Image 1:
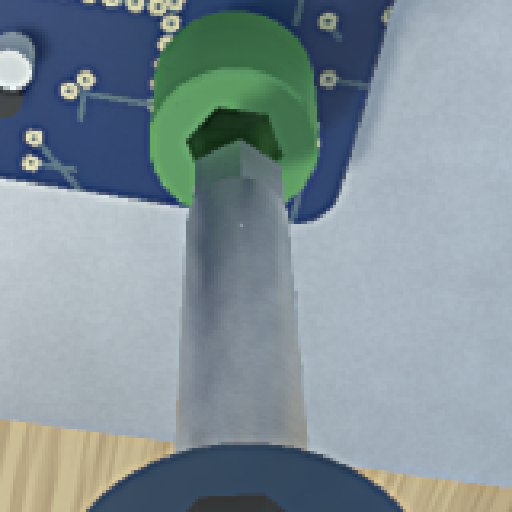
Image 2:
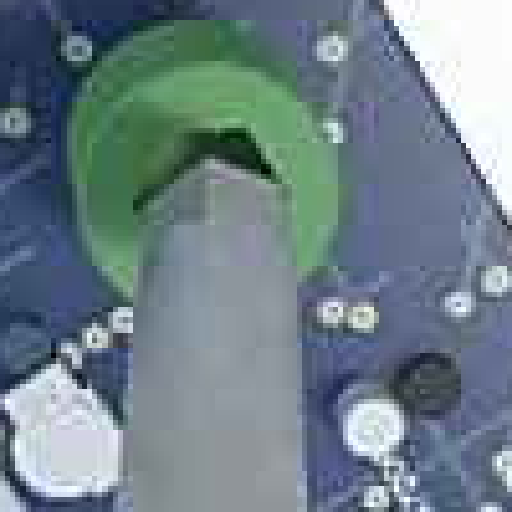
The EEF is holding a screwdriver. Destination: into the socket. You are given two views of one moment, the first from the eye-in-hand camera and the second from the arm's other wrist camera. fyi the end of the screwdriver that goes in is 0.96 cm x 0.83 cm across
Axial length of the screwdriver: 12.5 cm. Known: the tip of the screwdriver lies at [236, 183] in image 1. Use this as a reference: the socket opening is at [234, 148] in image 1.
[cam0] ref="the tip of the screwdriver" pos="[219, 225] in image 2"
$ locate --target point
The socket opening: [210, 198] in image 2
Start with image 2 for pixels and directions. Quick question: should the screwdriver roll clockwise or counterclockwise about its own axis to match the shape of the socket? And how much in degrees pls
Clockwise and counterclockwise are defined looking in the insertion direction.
counterclockwise, 23°
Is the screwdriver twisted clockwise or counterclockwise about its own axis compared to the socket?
clockwise
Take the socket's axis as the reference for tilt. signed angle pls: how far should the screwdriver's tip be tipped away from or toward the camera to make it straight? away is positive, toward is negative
+4°
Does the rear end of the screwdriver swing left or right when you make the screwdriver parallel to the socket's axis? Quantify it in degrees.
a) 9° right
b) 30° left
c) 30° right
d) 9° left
a
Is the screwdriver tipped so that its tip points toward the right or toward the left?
Its tip points toward the right.
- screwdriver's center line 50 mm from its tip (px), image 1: [241, 463]
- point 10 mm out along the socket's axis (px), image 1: [235, 203]
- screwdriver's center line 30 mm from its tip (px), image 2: [212, 461]
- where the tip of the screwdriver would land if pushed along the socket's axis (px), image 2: [208, 196]
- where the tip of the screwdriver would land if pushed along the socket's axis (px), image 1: [236, 148]
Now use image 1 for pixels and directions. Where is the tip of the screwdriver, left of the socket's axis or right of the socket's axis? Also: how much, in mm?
right, 0.2 mm
